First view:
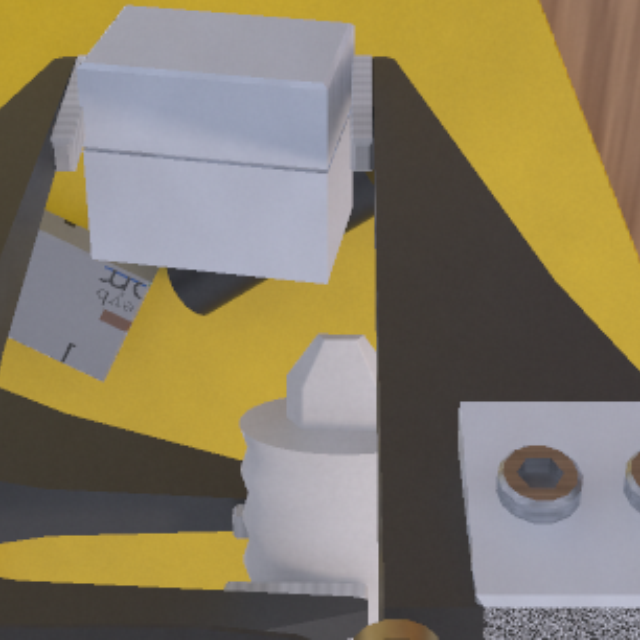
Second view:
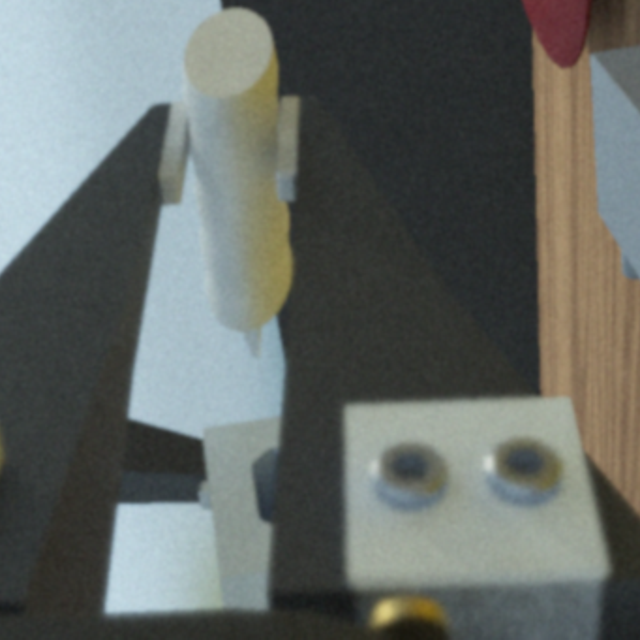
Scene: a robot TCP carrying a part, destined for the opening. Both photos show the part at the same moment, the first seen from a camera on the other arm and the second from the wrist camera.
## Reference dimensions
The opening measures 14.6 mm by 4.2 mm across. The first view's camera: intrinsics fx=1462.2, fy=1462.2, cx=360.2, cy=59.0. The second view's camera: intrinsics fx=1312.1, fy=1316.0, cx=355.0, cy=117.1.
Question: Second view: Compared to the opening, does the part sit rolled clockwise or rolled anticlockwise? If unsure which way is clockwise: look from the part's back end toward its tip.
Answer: clockwise
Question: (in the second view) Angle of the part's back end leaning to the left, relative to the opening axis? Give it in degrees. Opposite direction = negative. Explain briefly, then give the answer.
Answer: Tip at (256, 346)
30 mm back along its center line: (238, 160)
If it were straight, that would be at (238, 160)
The difference has a component of 0.0 px to the left
At about 8.07 px/mm, that's 0.0 / 8.07 = 0.0 mm
Its back end leans asin(0.0 / 30) = 0° that way
=> 0
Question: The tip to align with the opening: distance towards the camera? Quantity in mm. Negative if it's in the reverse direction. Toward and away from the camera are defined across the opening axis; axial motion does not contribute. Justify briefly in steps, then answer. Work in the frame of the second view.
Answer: The second view: tip at (256, 346), opening at (270, 488)
The first view: tip at (340, 337), opening at (226, 232)
Let g be the gap along the axis, d the offset away from the second view's camera, and s the offset to the right in the second view
s ≈ -0.1 mm
In the second view it looks 18.8 mm out along the axis: 0.69 g + 0.72 d = 18.8
In the first view it looks 12.9 mm across the axis (right is positive): 0.98 d + 0.21 s = 12.9
Solving: g = 13.5 mm, d = 13.2 mm
=> 13.2
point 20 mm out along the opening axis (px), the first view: (230, 373)
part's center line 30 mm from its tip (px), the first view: (339, 531)
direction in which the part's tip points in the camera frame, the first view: [0.01, -0.90, -0.44]
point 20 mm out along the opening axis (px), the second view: (259, 374)
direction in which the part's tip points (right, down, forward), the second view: [0.03, 0.86, 0.51]
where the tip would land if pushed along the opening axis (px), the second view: (262, 418)
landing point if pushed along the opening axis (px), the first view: (341, 241)
